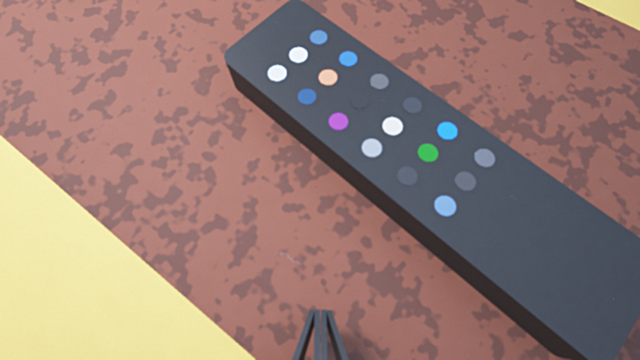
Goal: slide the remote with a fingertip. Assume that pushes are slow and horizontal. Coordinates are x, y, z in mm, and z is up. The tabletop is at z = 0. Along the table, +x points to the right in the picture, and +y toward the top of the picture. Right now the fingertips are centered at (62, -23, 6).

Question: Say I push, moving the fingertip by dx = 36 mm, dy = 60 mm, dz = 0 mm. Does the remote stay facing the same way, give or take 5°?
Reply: Yes
